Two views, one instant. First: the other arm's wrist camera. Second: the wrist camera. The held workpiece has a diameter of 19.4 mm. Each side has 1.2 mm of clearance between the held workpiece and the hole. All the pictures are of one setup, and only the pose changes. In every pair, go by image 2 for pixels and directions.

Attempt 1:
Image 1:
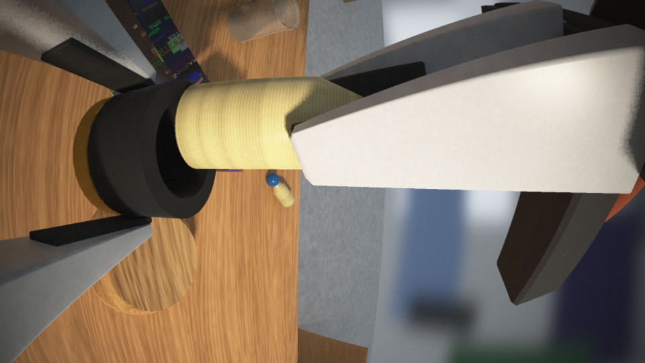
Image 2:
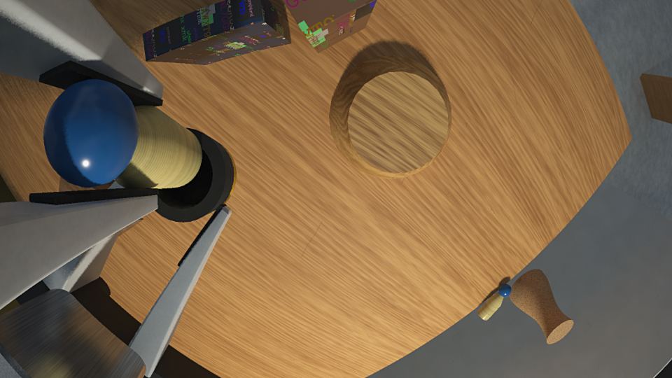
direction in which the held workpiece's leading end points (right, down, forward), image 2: [-0.25, -0.03, 0.97]

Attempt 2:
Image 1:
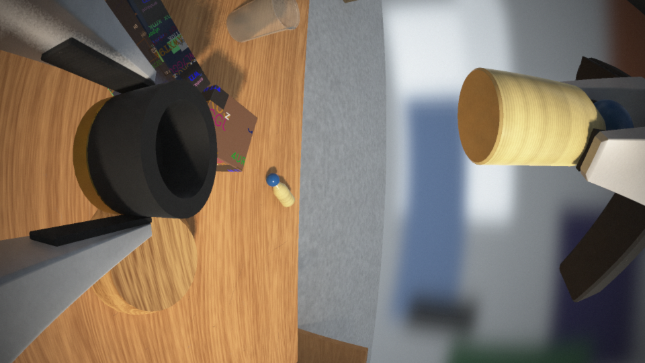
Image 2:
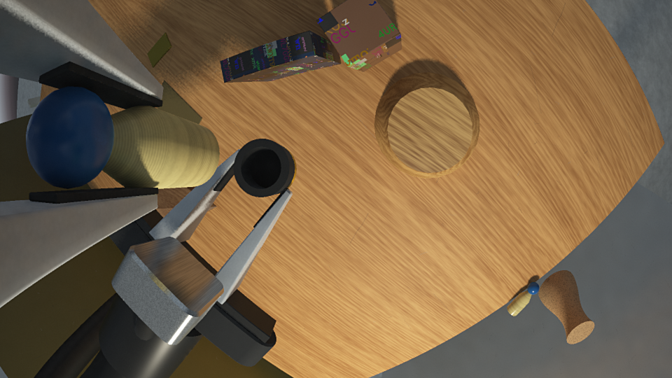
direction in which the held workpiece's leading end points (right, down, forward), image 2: [0.01, -0.04, 1.00]

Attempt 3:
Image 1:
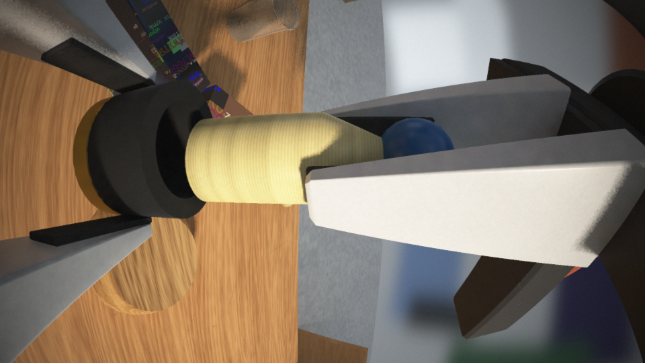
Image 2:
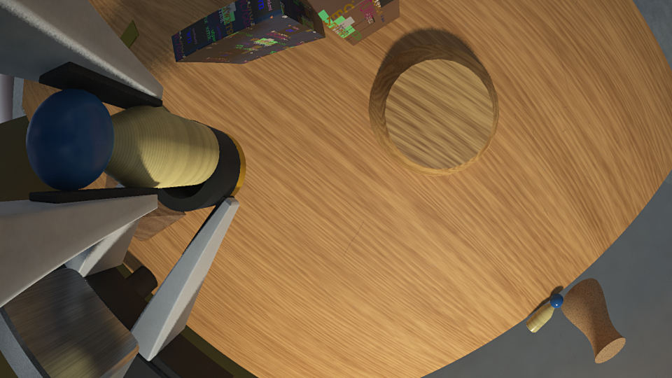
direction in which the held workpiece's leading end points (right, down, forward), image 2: [0.01, -0.06, 1.00]

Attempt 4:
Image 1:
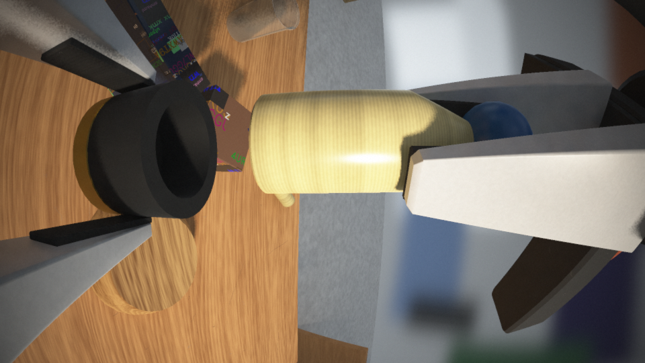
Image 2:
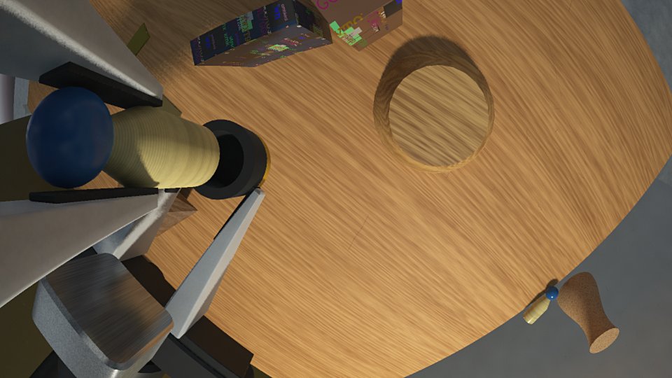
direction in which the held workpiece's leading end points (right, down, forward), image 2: [0.01, -0.04, 1.00]
